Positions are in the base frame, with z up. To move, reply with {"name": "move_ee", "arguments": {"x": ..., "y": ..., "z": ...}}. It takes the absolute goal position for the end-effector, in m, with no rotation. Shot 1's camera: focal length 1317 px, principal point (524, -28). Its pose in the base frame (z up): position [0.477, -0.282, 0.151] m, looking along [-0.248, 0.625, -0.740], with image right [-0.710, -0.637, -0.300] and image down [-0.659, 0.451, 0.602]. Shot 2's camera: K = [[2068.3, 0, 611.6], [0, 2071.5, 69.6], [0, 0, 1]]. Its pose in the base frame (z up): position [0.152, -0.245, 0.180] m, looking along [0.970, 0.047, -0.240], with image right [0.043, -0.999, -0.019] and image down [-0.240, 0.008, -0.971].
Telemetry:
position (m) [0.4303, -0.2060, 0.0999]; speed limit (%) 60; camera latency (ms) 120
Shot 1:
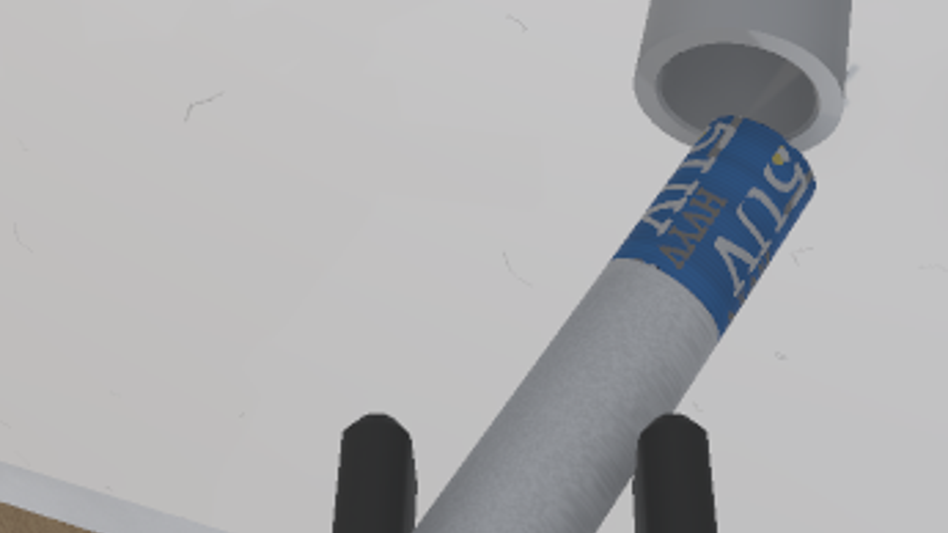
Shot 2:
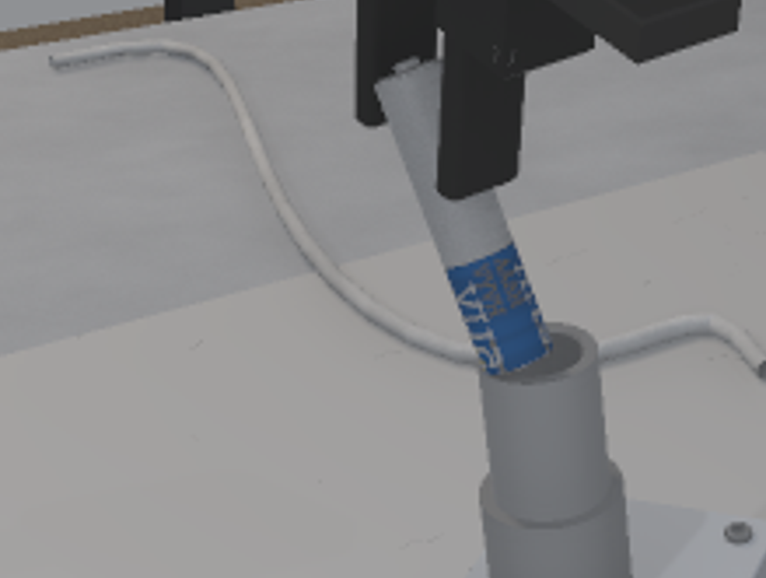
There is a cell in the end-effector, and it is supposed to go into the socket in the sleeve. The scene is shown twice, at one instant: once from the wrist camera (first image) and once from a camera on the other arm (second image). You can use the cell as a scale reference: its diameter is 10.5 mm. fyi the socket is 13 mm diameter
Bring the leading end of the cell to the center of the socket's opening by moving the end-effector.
{"name": "move_ee", "arguments": {"x": 0.4361, "y": -0.2080, "z": 0.0989}}
